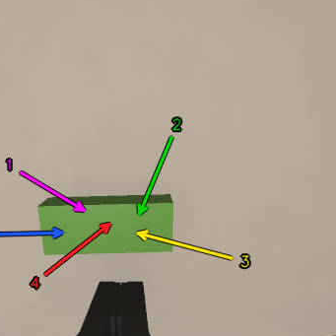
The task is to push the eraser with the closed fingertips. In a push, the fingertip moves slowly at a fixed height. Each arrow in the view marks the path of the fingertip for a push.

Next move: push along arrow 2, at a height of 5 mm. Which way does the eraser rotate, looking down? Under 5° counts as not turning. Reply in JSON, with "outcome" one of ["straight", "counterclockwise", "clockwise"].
{"outcome": "clockwise"}
